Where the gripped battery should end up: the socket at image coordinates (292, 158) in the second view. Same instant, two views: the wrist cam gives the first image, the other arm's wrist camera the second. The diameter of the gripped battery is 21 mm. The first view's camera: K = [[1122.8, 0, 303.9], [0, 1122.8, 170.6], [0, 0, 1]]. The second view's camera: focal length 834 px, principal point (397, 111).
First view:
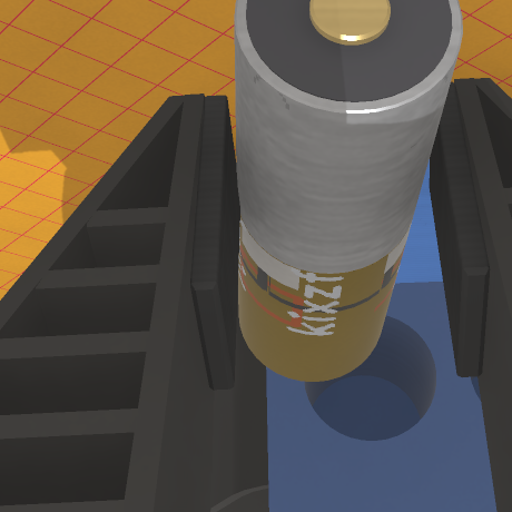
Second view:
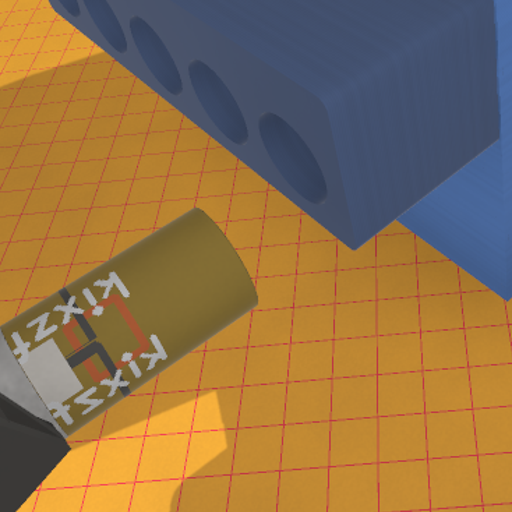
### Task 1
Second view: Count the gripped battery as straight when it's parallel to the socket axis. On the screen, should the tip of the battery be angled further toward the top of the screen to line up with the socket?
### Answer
Yes
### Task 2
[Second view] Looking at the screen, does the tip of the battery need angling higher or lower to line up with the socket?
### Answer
Higher
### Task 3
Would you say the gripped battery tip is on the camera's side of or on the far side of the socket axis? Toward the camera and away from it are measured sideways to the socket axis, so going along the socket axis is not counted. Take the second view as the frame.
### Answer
camera's side
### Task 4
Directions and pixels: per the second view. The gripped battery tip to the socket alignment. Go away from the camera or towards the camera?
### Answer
away
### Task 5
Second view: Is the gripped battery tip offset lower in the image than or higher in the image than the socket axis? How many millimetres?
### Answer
lower, 8.0 mm
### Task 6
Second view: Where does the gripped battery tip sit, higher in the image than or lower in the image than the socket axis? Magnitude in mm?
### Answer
lower, 8.0 mm
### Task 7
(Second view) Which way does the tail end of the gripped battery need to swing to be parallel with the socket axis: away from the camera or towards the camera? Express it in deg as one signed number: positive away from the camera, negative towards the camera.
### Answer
-2.8
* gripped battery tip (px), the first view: (311, 313)
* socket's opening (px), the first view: (370, 375)
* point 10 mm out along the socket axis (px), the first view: (372, 353)
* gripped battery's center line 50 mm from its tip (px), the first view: (334, 130)
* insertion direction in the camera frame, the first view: [0.02, 0.49, 0.87]
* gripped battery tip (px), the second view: (226, 255)
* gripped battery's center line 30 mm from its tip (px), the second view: (71, 356)
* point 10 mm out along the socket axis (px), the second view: (251, 186)
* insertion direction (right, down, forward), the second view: [0.73, -0.50, 0.47]
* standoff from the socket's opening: 22.5 mm
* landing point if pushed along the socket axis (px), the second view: (322, 187)
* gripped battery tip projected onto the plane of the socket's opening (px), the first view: (312, 366)
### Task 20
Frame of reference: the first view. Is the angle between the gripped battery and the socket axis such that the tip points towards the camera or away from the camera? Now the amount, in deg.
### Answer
towards, 0.8 deg
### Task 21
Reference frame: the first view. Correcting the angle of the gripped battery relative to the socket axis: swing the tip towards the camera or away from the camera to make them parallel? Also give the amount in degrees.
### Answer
away, 0.8 deg
